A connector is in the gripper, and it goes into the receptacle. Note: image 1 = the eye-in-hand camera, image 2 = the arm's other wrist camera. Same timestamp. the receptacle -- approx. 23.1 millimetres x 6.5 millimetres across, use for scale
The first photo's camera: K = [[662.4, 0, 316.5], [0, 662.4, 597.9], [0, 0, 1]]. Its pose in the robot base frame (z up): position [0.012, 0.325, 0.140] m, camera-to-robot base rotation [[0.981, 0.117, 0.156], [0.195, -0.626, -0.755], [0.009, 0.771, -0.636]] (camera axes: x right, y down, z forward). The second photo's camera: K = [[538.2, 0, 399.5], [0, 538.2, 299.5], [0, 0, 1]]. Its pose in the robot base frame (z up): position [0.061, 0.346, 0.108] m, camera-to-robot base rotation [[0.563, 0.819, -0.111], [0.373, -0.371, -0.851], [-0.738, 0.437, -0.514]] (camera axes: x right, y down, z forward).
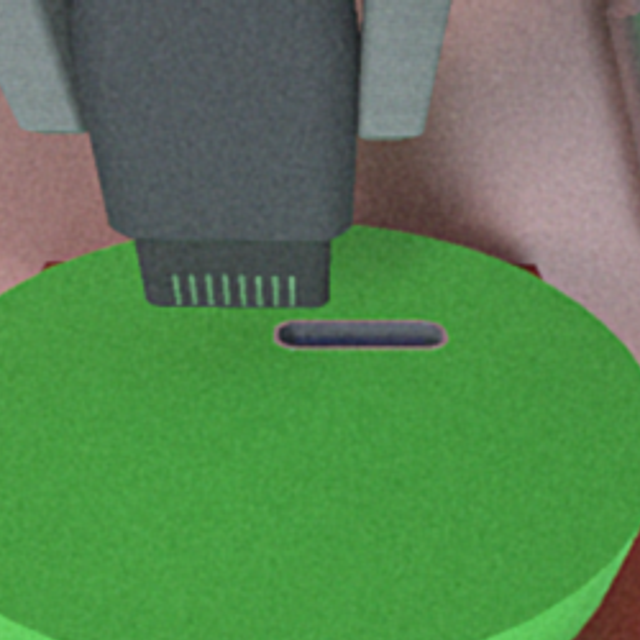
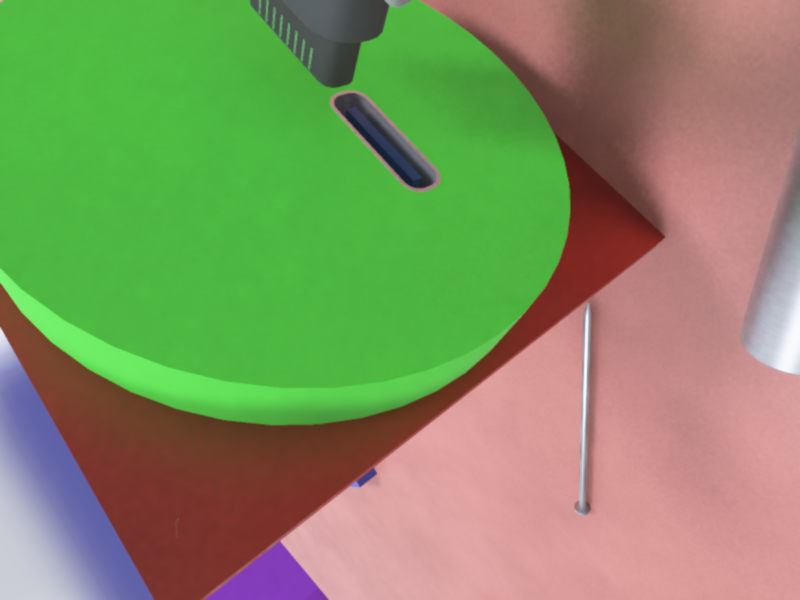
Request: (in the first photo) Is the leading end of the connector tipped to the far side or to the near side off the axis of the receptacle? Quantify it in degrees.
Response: 0.0°
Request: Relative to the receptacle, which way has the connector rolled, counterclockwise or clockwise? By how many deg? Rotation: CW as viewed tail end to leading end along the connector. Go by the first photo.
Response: Clockwise, 1.3°
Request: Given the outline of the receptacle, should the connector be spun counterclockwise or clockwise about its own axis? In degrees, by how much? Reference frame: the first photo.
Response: Counterclockwise, 1.3°
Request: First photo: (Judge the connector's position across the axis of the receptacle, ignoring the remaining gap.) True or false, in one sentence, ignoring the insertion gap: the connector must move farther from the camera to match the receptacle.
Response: True, it must move farther from the camera.
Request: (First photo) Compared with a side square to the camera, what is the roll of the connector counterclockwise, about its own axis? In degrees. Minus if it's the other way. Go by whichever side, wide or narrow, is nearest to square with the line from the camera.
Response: -7.3
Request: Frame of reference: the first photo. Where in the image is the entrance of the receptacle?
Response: (360,334)
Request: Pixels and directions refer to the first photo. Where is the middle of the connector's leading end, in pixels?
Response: (238,297)
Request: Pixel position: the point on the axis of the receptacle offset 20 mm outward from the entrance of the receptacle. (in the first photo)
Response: (370,173)
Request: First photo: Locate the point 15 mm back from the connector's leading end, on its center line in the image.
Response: (226,157)
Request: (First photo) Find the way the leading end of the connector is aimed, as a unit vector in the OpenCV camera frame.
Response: [-0.01, 0.64, 0.77]
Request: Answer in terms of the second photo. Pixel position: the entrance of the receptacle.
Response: (384,138)
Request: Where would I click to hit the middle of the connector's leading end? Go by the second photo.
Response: (300,40)
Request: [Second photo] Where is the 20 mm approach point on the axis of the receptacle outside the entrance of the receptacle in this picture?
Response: (419,26)
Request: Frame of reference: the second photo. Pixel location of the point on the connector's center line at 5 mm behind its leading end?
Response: (304,9)
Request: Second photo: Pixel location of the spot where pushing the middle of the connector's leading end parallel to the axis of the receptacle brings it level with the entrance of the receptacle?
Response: (294,88)
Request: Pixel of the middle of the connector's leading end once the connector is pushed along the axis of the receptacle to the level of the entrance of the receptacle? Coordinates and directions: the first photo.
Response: (243,361)
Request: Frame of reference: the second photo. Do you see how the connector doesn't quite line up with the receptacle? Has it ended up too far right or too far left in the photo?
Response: It's ended up too far left.
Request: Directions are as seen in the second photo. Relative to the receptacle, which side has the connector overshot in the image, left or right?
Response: Left
